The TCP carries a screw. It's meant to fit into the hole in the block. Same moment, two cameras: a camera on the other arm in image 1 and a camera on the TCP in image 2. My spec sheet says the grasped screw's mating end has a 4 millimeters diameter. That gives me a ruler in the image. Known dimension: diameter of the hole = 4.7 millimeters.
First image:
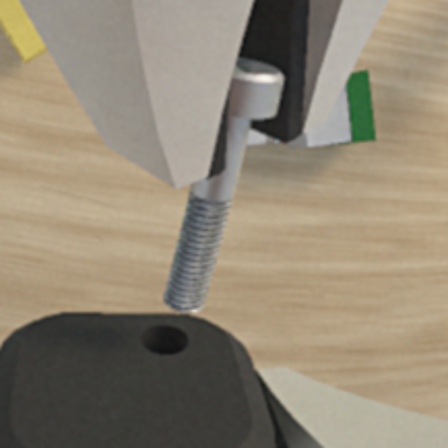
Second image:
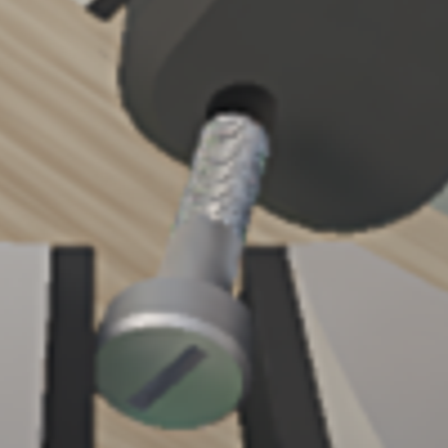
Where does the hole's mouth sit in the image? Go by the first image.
(164, 339)

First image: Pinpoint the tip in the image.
(182, 302)

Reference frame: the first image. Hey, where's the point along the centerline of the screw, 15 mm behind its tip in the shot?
(219, 158)

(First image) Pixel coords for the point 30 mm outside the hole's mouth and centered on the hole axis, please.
(196, 48)

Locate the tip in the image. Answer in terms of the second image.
(234, 140)

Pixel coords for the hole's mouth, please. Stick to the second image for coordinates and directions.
(242, 113)

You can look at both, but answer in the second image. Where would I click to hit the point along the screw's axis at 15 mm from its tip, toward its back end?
(196, 280)

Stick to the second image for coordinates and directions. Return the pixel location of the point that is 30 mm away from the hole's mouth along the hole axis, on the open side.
(253, 422)

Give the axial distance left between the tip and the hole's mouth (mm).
5.3

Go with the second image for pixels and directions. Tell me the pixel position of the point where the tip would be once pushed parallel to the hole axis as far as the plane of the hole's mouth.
(233, 99)

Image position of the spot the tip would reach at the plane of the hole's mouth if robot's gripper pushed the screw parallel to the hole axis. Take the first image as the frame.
(176, 343)

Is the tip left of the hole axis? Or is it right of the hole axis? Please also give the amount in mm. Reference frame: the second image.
0.5 mm left

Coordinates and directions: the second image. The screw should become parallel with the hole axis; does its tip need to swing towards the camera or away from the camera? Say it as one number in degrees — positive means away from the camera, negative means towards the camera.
-1

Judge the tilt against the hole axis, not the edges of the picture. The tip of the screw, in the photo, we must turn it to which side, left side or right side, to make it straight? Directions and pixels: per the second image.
left

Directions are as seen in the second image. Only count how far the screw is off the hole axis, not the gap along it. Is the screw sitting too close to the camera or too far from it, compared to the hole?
Too close

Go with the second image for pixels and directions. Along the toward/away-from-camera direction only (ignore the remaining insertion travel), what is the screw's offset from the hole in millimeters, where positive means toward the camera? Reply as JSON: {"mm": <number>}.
{"mm": 1.1}

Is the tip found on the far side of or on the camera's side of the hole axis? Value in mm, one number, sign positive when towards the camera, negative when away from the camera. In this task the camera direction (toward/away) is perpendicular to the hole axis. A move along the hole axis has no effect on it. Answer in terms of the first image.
+0.3

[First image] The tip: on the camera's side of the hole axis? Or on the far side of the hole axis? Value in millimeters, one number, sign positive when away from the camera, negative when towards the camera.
-0.3
